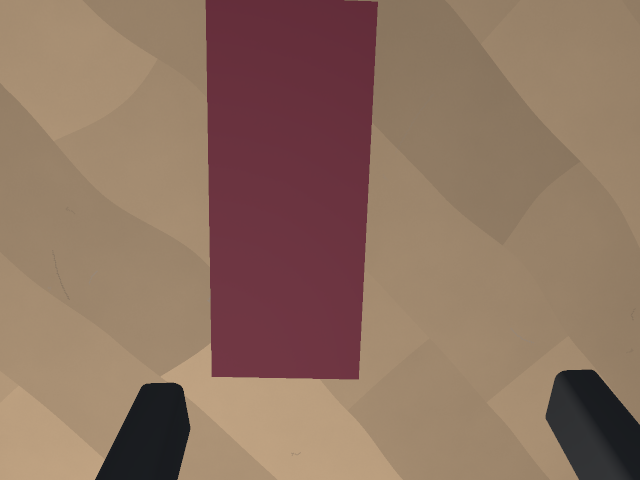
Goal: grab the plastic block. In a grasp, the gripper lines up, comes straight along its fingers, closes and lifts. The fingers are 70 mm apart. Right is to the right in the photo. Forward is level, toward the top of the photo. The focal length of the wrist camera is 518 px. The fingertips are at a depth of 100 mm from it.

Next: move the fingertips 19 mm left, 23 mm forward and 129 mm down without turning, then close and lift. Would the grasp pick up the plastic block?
Yes.

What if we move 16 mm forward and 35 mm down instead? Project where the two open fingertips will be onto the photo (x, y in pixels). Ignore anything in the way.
(215, 275) and (493, 267)

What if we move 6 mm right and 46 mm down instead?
(248, 320) and (498, 312)
